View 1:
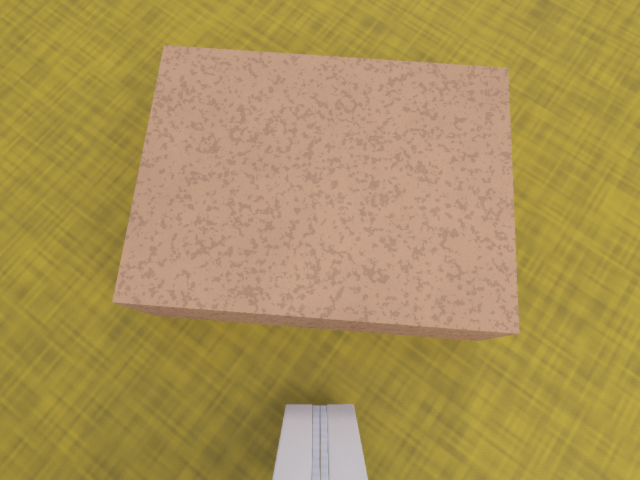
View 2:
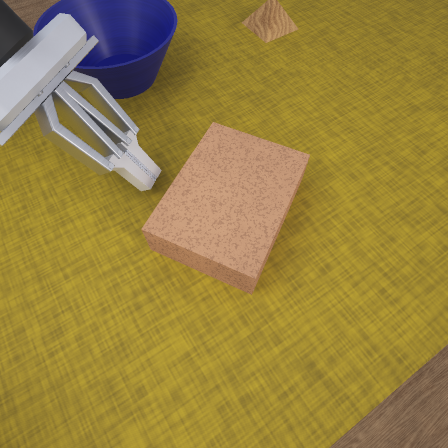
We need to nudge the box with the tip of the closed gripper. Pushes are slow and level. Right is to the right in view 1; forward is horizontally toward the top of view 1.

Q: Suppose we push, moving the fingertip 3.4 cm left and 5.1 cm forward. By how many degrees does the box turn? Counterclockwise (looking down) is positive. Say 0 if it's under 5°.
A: -16
